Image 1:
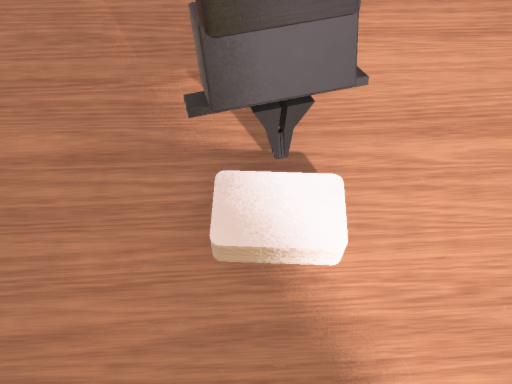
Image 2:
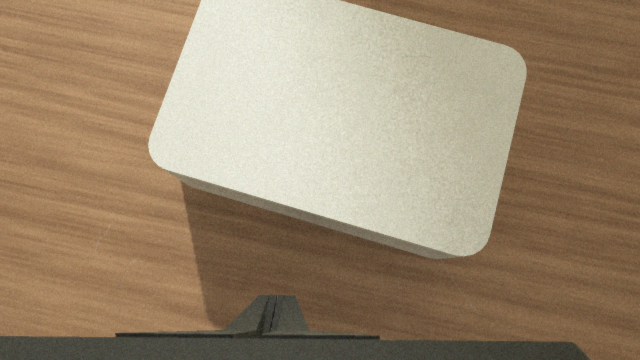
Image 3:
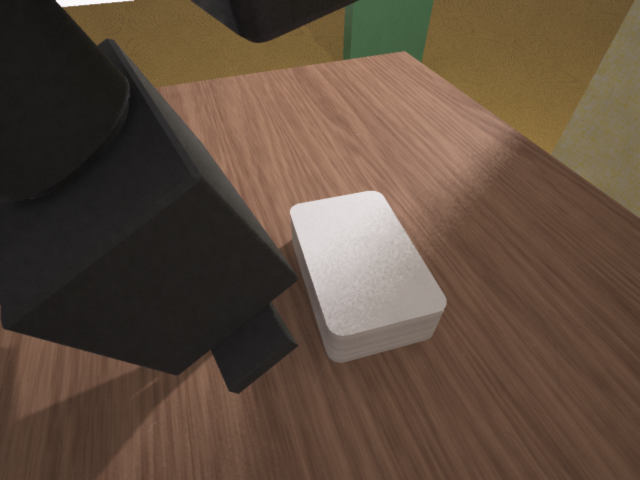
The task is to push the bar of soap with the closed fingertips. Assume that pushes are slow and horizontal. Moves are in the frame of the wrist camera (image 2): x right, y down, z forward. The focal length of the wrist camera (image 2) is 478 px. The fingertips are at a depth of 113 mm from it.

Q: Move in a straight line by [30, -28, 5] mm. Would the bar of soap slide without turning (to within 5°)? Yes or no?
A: No

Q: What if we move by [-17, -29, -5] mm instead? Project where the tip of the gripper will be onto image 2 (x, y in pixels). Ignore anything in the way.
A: [200, 184]
